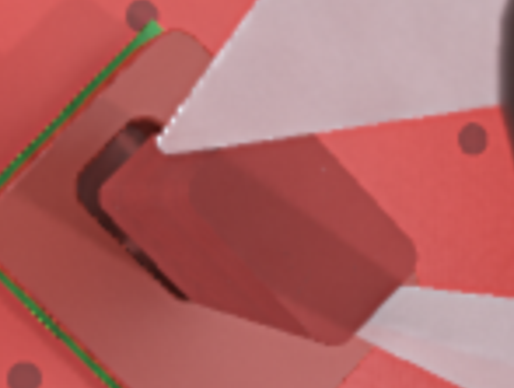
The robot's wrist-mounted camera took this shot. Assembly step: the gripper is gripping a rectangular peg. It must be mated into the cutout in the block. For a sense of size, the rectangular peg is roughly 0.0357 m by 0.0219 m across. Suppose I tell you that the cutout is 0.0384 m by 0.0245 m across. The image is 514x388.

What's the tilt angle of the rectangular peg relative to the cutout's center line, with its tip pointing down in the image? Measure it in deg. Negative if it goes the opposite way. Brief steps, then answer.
Tip at (182, 220)
50 mm back along its center line: (281, 224)
If it were straight, that would be at (281, 224)
The difference has a component of 0.0 px up in the image
At about 6.17 px/mm, that's 0.0 / 6.17 = 0.0 mm
Its rear end leans asin(0.0 / 50) = 0° that way
Final answer: 0
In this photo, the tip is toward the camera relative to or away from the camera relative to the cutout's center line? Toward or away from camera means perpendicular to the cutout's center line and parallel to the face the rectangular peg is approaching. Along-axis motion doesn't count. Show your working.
Tip at (182, 220), cutout at (166, 209)
Gap along the axis ≈ 4.8 mm
Pushed straight in, it lands at (175, 219)
Its miss has a component of 9.0 px away from the camera
Scale that way ≈ 4.36 px/mm
Offset = 9.0 / 4.36 = 2.1 mm
Final answer: away
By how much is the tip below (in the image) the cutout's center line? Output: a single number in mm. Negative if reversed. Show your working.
Tip at (182, 220), cutout at (166, 209)
Gap along the axis ≈ 4.8 mm
Pushed straight in, it lands at (175, 219)
Its miss has a component of 10.1 px down in the image
Scale that way ≈ 4.51 px/mm
Offset = 10.1 / 4.51 = 2.2 mm
Final answer: 2.2
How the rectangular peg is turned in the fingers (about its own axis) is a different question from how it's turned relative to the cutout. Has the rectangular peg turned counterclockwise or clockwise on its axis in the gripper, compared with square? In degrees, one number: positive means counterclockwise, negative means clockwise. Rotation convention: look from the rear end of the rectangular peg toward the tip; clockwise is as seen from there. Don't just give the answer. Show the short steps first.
Across its tip, its midline runs from (147, 255) to (217, 184)
Square in the fingers, that would run from (146, 254) to (218, 185)
So it's rolled about 1° counterclockwise
Final answer: 1
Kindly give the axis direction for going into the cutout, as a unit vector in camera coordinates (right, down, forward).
[-0.14, -0.01, 0.99]
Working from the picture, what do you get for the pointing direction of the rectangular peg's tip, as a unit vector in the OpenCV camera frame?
[-0.14, -0.01, 0.99]
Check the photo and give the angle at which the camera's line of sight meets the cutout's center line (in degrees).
17°
